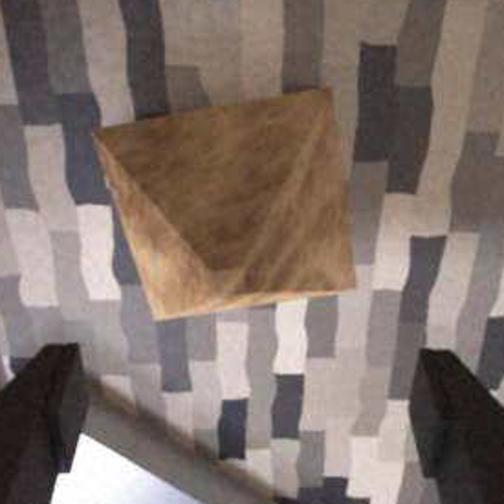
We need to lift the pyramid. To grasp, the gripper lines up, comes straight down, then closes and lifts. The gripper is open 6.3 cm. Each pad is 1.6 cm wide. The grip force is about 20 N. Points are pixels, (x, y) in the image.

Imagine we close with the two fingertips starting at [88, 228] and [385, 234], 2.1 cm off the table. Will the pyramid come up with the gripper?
No
